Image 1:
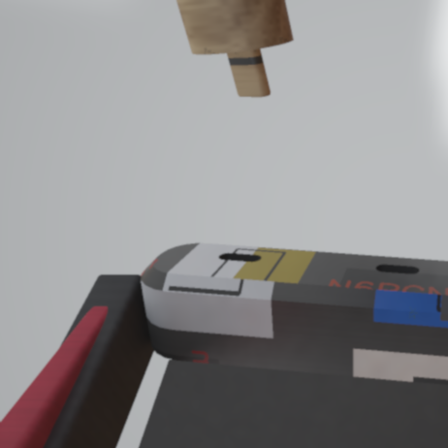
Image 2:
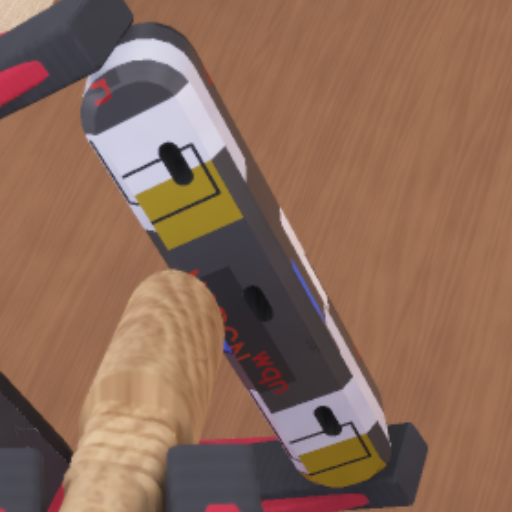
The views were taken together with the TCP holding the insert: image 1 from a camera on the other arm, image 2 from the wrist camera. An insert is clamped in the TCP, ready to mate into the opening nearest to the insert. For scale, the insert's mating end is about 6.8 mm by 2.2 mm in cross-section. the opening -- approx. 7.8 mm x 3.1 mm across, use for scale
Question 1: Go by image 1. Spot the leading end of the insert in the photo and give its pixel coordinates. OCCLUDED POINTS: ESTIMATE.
[254, 95]

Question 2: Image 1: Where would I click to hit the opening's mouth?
[240, 257]

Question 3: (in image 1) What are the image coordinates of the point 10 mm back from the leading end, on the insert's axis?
[237, 29]

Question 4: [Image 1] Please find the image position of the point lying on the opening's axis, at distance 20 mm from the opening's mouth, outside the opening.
[230, 149]

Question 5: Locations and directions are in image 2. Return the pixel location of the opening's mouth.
[176, 164]

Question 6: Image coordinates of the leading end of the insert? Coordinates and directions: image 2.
[183, 305]

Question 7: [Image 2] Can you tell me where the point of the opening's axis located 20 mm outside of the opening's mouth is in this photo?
[171, 237]

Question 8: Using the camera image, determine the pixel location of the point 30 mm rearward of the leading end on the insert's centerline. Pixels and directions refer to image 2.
[133, 447]

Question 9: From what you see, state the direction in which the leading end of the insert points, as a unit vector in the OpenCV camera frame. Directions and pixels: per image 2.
[0.26, -0.55, 0.80]

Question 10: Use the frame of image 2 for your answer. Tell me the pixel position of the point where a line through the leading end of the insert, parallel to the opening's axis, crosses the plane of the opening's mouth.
[188, 191]

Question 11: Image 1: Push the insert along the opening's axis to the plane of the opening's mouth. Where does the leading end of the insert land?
[265, 260]

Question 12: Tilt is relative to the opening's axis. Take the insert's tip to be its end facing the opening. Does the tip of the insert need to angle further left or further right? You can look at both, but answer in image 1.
Further left

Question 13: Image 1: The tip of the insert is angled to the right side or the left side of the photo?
It is angled to the right side.

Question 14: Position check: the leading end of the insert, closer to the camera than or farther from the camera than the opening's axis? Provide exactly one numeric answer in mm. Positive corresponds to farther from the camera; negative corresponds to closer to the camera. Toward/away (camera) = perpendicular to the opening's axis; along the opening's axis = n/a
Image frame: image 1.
-2.2

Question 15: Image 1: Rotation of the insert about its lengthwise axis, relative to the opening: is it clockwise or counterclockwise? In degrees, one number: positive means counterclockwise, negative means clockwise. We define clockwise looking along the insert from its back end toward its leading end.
-29

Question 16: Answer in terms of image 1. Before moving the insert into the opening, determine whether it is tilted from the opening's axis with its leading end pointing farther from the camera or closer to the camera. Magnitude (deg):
farther, 1°

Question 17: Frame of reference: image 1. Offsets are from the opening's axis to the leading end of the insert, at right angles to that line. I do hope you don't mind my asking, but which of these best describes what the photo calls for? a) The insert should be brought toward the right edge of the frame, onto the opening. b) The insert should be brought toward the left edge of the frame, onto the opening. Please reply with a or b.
b

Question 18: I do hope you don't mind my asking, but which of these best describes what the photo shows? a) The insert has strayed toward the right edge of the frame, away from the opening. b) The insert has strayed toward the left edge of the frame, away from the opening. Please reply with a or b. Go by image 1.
a
